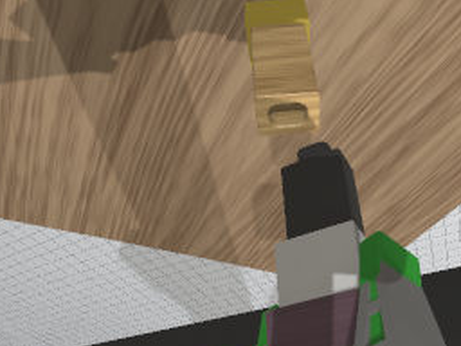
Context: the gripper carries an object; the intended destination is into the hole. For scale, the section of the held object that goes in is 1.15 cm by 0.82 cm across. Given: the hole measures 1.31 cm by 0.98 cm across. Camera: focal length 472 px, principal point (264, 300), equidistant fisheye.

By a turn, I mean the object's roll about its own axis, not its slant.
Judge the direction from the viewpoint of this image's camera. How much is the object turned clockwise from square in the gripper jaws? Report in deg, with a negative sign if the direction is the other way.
26

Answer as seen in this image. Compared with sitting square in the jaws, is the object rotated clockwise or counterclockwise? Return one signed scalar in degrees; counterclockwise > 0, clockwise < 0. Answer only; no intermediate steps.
-26

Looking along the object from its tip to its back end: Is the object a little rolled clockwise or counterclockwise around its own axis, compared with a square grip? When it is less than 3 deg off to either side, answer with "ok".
counterclockwise

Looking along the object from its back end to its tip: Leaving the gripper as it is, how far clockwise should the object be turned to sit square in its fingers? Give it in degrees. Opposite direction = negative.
-26

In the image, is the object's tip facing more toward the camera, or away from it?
away
